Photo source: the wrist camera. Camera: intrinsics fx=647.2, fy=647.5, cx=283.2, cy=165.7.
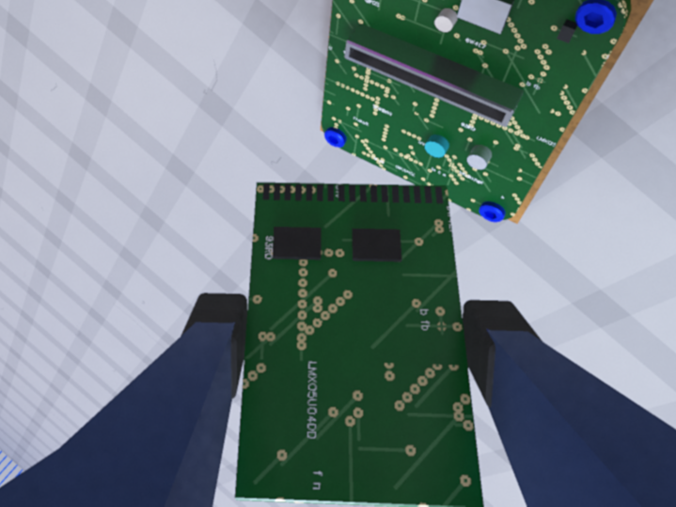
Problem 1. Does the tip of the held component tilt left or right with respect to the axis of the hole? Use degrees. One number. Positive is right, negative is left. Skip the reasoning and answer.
-29
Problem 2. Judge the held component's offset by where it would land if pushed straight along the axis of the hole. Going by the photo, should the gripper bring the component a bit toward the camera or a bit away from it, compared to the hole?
A bit away from the camera, 4.4 mm.
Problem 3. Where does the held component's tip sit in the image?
(350, 185)
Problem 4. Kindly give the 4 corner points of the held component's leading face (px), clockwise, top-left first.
(256, 181), (446, 184), (445, 189), (256, 185)
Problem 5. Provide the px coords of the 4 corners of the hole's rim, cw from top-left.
(350, 46), (506, 113), (501, 123), (348, 57)
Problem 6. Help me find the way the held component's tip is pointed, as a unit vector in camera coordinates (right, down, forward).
[0.04, -0.84, 0.54]
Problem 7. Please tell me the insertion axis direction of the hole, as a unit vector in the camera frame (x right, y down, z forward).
[0.52, -0.69, 0.50]
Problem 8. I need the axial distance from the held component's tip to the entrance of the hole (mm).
35.4
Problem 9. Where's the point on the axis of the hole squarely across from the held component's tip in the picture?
(349, 198)
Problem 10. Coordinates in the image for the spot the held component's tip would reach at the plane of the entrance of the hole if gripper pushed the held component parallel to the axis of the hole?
(427, 69)
